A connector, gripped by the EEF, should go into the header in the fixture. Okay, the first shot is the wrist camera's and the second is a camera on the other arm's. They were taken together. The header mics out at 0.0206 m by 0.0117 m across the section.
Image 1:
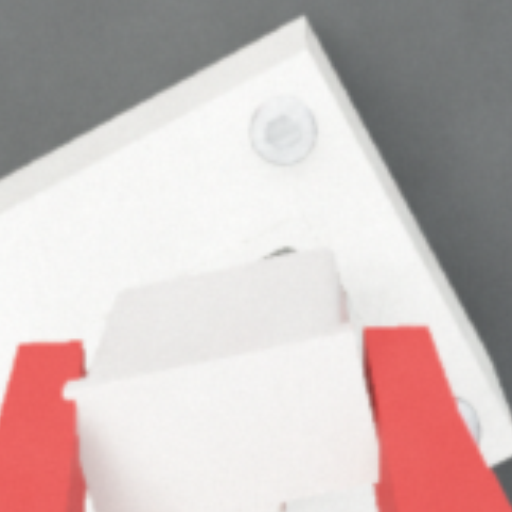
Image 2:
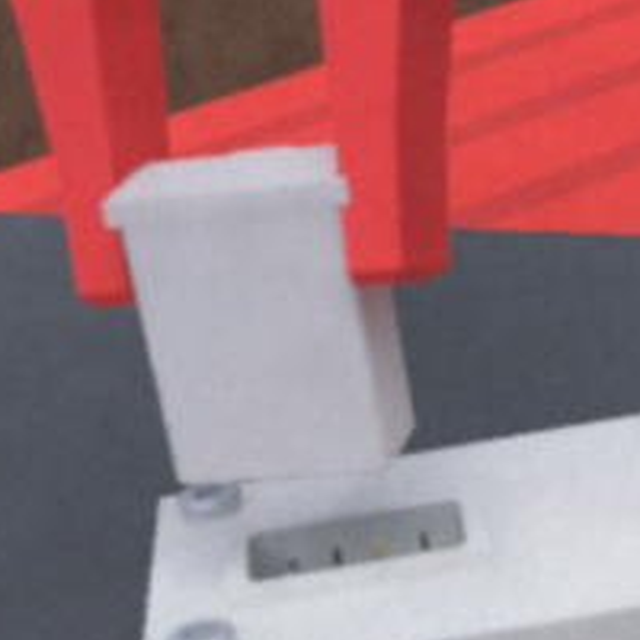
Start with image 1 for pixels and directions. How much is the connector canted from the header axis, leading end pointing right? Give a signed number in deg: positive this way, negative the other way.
0

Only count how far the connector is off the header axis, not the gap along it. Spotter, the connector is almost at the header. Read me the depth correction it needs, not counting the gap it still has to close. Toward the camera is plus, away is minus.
-5 mm

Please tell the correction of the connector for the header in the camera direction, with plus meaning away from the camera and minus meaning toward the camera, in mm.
+5 mm
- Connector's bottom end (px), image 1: (236, 326)
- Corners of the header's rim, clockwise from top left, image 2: (247, 534), (459, 497), (468, 546), (246, 584)
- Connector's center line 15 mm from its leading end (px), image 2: (265, 295)
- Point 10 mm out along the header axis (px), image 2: (336, 440)
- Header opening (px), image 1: (227, 344)

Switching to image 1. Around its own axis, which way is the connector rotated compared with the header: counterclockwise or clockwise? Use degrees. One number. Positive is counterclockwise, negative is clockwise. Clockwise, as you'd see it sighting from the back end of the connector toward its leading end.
-16

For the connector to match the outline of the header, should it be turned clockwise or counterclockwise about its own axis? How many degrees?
16° counterclockwise

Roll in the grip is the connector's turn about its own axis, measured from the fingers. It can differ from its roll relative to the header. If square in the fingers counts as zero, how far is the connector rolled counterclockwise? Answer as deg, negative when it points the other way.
11
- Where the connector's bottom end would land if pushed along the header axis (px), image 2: (319, 563)
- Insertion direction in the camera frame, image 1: [0.02, -0.15, 0.99]
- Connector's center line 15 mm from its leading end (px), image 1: (230, 384)
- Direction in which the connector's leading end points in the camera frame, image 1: [0.02, -0.15, 0.99]

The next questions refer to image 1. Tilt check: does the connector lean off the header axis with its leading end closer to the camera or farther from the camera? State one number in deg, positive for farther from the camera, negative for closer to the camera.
0
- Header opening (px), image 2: (355, 539)
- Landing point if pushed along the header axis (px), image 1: (239, 291)
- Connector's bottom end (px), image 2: (297, 455)
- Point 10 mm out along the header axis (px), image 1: (223, 380)

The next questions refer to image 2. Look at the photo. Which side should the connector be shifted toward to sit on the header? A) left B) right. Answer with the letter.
B

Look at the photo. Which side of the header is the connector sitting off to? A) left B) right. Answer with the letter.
A
